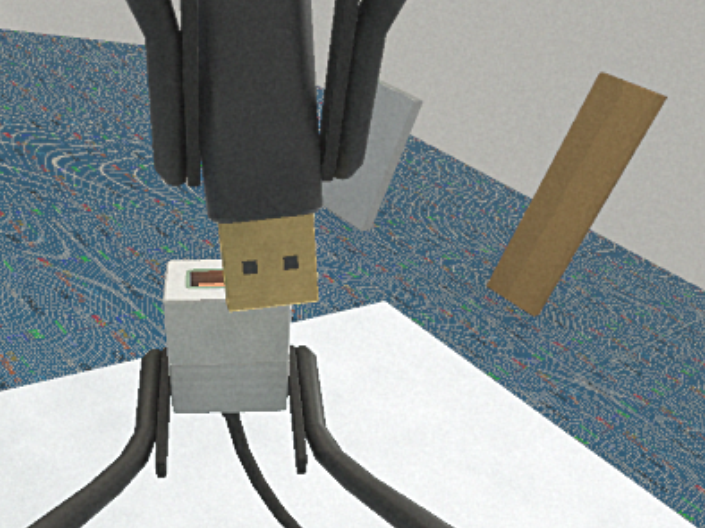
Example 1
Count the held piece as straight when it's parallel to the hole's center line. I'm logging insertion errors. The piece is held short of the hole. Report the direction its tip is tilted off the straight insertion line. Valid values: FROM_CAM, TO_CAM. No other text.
TO_CAM

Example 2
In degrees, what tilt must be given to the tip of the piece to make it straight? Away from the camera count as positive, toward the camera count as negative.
+17°

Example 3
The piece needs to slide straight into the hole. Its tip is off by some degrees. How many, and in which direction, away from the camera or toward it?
17 degrees, toward the camera.

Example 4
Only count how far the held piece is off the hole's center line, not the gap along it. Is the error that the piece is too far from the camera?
No

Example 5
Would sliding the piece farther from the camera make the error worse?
No

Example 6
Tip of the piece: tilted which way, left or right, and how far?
5° to the right

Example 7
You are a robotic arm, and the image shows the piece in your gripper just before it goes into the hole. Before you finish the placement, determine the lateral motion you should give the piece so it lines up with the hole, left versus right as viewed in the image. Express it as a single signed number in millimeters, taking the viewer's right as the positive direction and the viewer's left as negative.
-6.7 mm

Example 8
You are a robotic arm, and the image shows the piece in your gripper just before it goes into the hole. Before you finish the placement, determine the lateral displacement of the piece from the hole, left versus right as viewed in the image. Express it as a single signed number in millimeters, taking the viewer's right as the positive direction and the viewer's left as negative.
+6.7 mm
